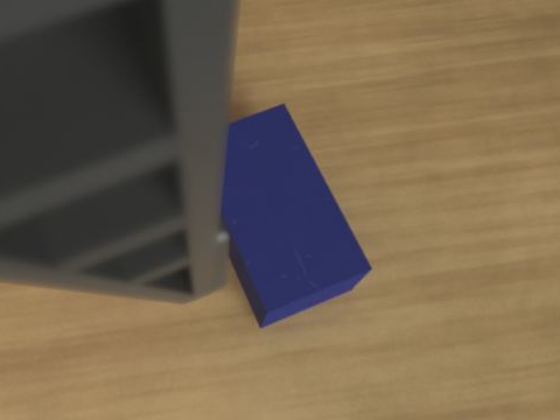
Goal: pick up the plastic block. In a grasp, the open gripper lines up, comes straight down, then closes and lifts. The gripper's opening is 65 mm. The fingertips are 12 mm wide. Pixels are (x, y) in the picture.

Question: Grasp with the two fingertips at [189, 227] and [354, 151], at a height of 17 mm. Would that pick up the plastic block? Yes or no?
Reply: Yes
